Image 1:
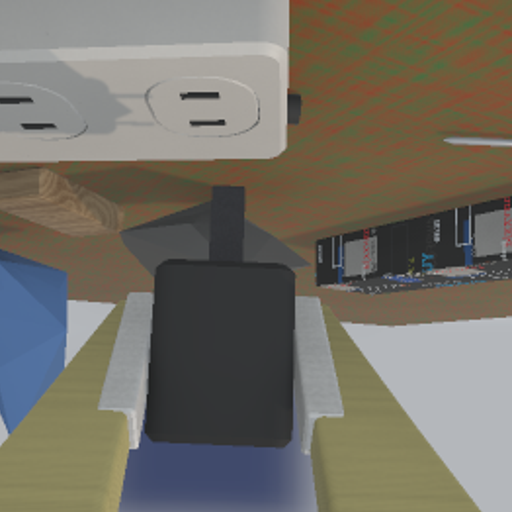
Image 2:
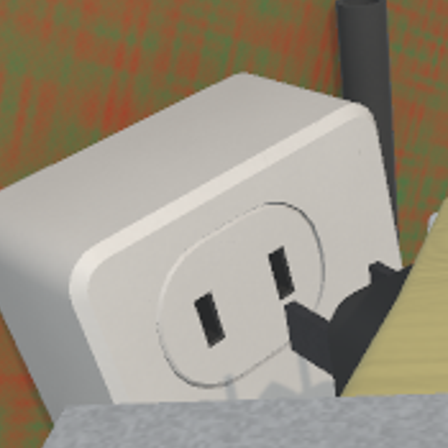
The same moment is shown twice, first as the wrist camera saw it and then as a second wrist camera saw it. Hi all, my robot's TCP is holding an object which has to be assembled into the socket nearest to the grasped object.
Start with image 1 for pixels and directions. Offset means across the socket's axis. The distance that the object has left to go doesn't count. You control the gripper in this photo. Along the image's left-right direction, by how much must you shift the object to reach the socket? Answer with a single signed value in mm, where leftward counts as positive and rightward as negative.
+5.4 mm
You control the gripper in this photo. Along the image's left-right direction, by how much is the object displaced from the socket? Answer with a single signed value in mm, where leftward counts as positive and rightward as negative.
-5.4 mm
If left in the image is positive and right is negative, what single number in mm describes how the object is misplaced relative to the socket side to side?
-5.4 mm
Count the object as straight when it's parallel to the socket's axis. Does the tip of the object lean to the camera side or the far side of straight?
It leans to the far side, by 5°.
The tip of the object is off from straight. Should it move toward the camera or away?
toward
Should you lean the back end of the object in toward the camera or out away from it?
away
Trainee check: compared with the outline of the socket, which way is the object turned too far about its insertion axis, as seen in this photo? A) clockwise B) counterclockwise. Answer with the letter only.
A
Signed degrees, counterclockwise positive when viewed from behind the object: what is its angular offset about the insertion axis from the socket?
-6
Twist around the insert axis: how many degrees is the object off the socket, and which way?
6°, clockwise
